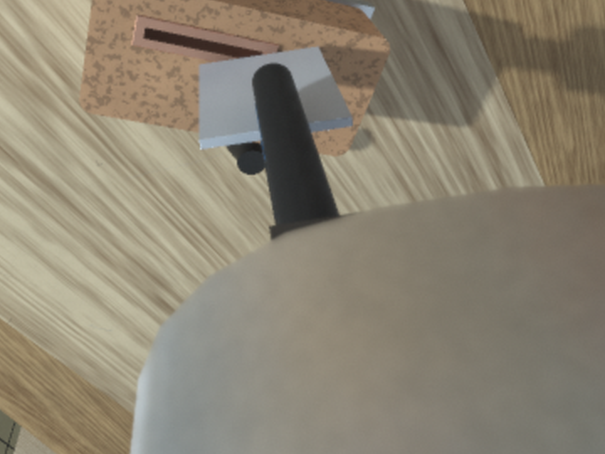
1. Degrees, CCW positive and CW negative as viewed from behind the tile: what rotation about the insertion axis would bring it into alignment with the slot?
-22.1°
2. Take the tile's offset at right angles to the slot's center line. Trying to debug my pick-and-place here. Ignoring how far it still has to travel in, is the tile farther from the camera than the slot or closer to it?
Farther
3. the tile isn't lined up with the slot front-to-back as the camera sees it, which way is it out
back, away from the camera
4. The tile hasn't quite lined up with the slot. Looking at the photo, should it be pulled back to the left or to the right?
It should be pulled back to the left.
